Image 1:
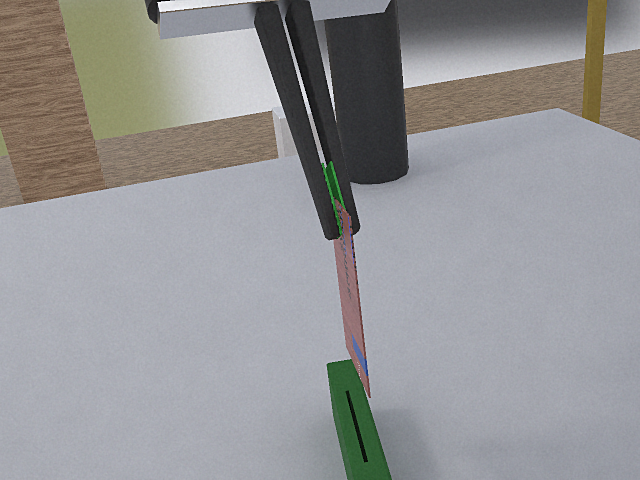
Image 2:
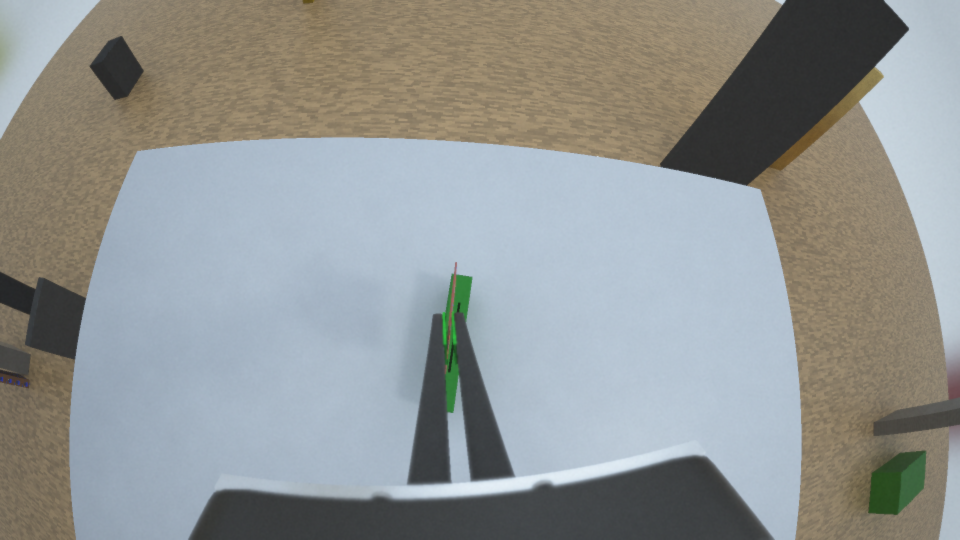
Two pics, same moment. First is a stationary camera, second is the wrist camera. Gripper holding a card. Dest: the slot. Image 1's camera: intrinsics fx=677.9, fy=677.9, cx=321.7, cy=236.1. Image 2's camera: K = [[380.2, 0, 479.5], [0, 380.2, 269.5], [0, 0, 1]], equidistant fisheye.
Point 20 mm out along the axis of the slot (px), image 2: [455, 332]
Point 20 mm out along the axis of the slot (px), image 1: [352, 392]
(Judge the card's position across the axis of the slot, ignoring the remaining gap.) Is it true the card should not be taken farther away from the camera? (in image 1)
Yes
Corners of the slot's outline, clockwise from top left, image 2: [458, 302], [460, 303], [450, 372], [447, 371]
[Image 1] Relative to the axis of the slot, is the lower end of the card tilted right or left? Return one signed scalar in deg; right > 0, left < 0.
0
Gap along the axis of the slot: 31 mm
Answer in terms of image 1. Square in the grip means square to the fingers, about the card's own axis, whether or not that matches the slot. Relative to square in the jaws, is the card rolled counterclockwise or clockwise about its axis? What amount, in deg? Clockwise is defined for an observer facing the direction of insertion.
10° clockwise
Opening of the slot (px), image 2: [454, 336]
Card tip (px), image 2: [450, 330]
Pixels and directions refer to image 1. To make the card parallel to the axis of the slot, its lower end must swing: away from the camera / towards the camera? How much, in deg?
8° away
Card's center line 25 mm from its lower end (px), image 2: [450, 327]
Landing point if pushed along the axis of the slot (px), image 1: [362, 420]
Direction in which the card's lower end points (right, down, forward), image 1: [0.12, 0.95, 0.30]
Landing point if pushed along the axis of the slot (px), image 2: [449, 337]
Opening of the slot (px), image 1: [355, 423]
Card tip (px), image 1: [357, 370]
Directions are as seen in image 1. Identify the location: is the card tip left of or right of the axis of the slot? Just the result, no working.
Right
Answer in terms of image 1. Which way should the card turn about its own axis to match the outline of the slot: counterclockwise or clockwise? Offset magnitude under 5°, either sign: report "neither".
neither
